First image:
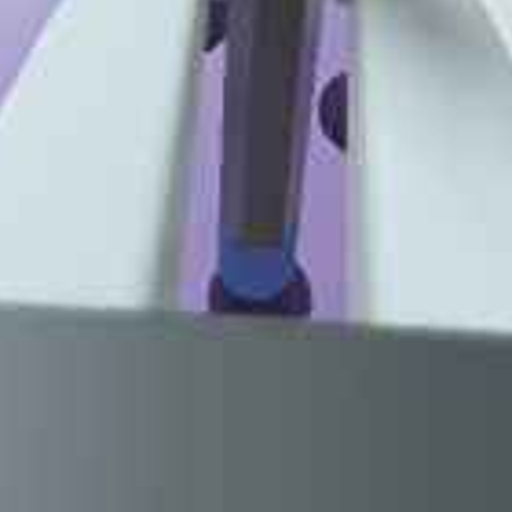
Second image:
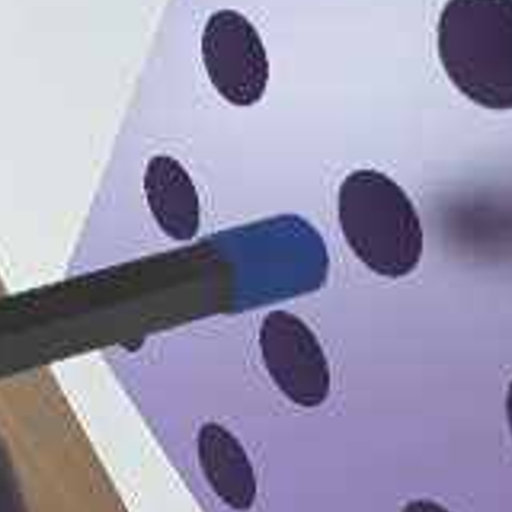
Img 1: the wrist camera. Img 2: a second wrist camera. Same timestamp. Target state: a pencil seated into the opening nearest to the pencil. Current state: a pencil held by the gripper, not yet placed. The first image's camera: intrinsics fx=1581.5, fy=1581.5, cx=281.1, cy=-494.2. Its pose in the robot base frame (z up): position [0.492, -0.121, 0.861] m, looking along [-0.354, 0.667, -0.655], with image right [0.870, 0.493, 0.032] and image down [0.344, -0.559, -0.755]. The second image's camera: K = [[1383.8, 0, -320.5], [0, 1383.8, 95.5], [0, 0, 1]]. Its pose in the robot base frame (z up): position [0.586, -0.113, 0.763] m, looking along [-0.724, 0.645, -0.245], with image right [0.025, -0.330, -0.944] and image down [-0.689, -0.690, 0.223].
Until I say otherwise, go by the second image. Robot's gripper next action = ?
It's lined up and straight, so guide it straight in.
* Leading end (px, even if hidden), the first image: (255, 262)
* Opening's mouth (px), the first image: (259, 299)
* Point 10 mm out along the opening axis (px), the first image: (261, 266)
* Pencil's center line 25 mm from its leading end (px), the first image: (262, 170)
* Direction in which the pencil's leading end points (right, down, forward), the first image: [-0.04, 0.75, 0.66]
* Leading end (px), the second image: (305, 250)
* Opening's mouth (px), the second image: (378, 223)
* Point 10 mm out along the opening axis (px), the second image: (312, 242)
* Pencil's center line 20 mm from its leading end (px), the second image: (167, 289)
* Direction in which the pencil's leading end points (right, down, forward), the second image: [0.95, -0.21, 0.25]
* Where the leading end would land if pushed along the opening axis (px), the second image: (377, 228)
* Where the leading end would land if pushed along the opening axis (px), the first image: (253, 298)
